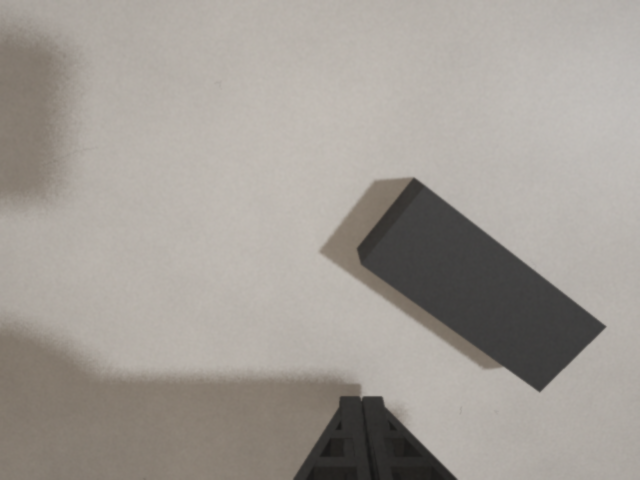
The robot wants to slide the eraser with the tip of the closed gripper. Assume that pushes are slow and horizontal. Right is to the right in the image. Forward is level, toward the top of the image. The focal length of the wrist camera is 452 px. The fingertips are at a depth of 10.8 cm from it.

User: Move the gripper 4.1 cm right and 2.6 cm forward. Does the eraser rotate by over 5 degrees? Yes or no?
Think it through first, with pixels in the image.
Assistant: The push goes from [360, 412] to [549, 312].
In the image, it goes mostly right.
The center of mass is at [477, 286].
The push's line passes below the center of mass.
Pushing right, below the center of mass, turns it counterclockwise.
Answer: Yes
